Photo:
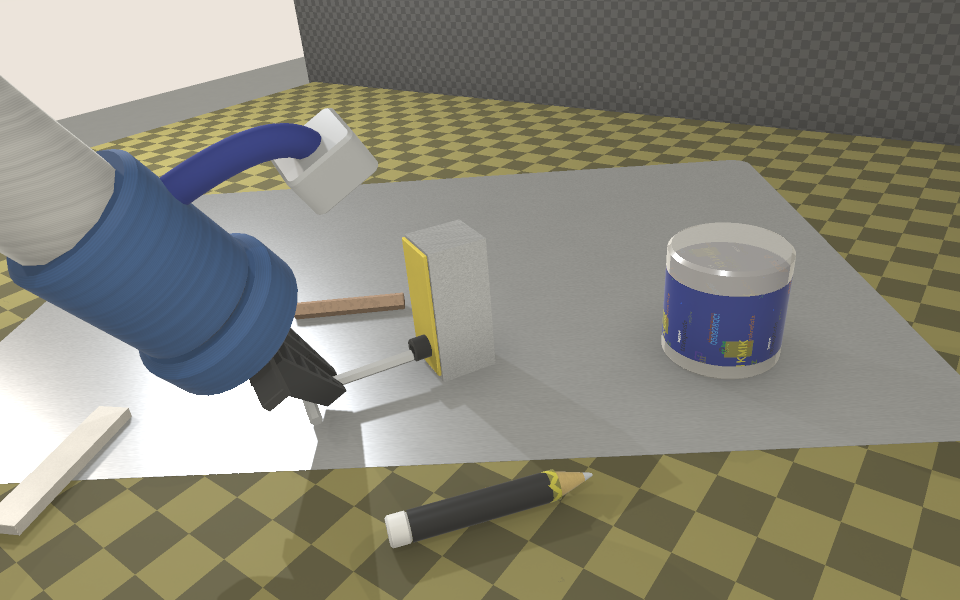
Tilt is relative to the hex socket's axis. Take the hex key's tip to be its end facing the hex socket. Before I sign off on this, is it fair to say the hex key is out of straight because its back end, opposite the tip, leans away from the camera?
Yes
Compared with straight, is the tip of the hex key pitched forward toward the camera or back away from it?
The tip is pitched forward toward the camera.
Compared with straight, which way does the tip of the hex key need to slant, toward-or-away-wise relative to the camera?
Away from the camera
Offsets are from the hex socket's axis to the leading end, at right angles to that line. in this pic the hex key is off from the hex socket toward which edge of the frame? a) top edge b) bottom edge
b
